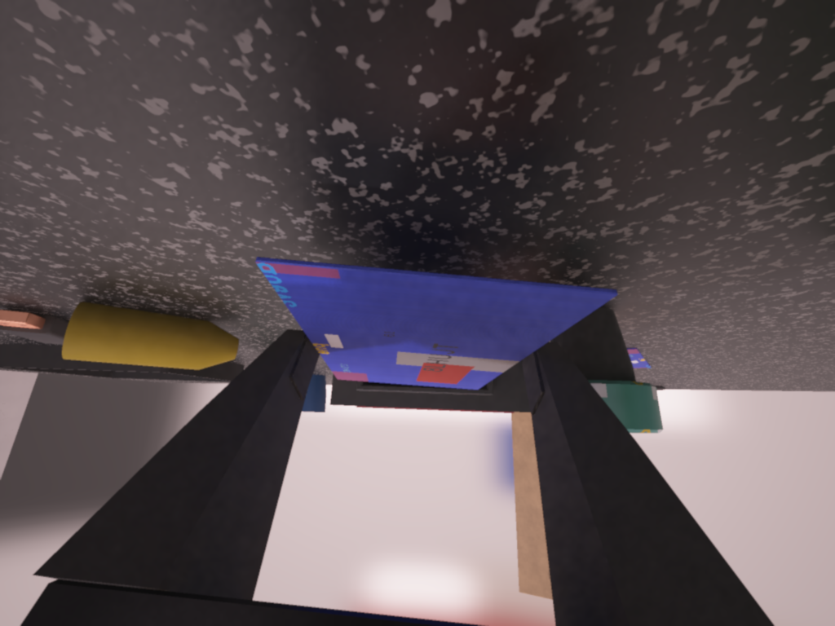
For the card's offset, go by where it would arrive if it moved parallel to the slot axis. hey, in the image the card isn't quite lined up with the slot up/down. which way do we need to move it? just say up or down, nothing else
up
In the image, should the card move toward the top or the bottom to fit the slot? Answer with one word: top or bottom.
top
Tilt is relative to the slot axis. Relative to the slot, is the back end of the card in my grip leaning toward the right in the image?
Yes
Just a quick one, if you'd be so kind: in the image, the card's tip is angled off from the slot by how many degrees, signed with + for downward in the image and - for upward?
+6.6°
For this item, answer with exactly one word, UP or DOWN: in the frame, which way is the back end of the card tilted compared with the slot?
UP
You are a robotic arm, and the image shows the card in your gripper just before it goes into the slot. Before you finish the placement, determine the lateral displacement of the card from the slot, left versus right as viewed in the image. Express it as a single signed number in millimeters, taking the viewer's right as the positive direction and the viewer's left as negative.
-5 mm
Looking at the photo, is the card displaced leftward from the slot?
Yes
